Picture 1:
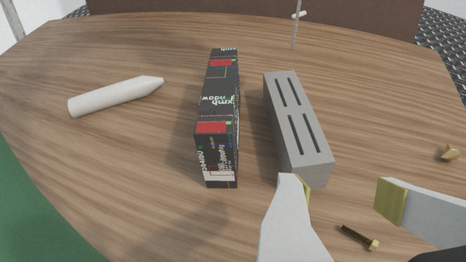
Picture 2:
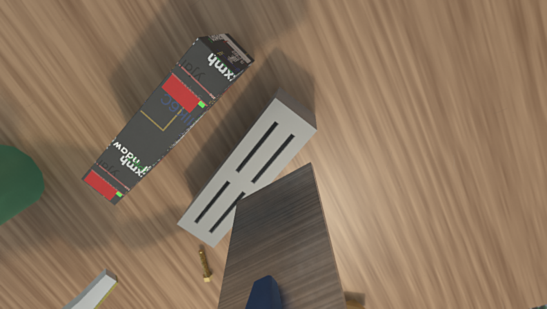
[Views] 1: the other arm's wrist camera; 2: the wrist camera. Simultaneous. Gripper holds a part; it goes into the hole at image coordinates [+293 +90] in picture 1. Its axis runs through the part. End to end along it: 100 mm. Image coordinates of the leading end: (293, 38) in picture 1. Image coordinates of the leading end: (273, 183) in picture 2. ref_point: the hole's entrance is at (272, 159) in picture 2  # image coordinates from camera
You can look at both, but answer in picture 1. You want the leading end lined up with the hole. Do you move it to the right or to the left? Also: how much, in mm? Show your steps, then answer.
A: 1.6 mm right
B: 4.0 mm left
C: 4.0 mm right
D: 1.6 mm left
Leading end at (293, 38), hole at (293, 90)
Gap along the axis ≈ 55.6 mm
Pushed straight in, it lands at (290, 84)
Its miss has a component of 3.7 px to the left
Scale that way ≈ 0.92 px/mm
Offset = 3.7 / 0.92 = 4.0 mm
So: C

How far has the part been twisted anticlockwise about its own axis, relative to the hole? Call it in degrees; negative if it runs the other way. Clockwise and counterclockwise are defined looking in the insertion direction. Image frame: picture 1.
-21

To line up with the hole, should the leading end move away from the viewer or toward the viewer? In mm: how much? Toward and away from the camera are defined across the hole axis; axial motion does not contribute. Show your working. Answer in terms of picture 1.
Picture 1: leading end at (293, 38), hole at (293, 90)
Picture 2: leading end at (273, 183), hole at (272, 159)
Let g be the gap along the axis, d the offset away from picture 1's camera, and s the offset to the right in picture 1
s ≈ -4.1 mm
In picture 1 it looks 50.8 mm out along the axis: 0.8 g + 0.6 d + 0.01 s = 50.8
In picture 2 it looks 13.1 mm out along the axis: 0.41 g - 0.67 d + 0.62 s = 13.1
Solving: g = 55.6 mm, d = 10.7 mm
So: toward, 10.7 mm

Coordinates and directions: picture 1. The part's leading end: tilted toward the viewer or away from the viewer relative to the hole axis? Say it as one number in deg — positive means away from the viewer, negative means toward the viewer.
-2

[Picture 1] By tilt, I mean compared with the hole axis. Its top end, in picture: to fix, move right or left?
left

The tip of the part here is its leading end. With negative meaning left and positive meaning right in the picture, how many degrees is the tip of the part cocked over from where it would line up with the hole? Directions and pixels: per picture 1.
-6°
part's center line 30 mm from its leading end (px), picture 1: (298, 10)
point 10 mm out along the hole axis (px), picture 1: (294, 82)
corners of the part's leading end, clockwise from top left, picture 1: (294, 29), (296, 30), (292, 49), (290, 48)
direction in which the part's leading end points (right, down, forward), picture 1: [-0.04, 0.71, 0.70]
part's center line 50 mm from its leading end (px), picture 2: (273, 243)
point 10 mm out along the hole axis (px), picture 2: (270, 165)
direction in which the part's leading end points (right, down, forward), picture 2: [0.00, -0.43, 0.90]
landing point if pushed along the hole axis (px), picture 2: (280, 148)

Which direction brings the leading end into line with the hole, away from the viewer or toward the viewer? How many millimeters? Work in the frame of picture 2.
away, 10.4 mm

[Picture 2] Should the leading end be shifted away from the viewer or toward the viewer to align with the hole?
away
